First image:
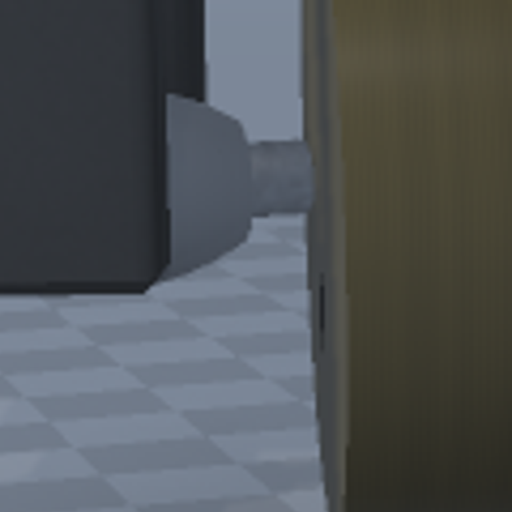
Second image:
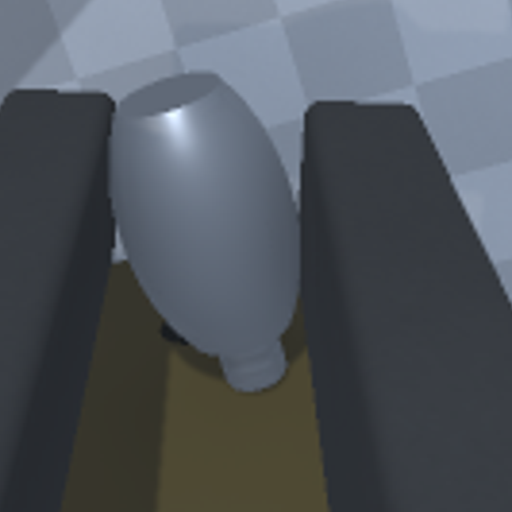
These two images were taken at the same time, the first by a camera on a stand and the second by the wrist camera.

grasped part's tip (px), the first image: (305, 176)
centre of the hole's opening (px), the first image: (322, 313)
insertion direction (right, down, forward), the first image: [1.00, -0.04, 0.05]
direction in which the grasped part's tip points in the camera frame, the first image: [0.97, -0.08, 0.23]
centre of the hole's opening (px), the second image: (189, 327)
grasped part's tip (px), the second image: (257, 372)
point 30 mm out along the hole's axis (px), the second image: (156, 56)
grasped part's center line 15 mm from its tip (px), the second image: (213, 235)
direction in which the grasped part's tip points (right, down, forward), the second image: [0.30, 0.92, 0.27]
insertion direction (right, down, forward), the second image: [0.12, 0.95, 0.30]
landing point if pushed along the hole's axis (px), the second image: (257, 378)
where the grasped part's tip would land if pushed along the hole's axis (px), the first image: (313, 176)
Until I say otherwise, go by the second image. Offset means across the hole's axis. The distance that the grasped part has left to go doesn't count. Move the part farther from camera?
Yes
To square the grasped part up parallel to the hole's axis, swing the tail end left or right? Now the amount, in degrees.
11 deg right
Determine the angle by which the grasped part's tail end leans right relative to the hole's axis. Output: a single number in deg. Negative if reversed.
-11
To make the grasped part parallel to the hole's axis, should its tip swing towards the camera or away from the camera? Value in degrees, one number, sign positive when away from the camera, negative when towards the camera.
1
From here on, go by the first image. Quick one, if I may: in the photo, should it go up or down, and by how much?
Down, 11 mm
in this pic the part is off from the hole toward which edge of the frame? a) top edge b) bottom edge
a
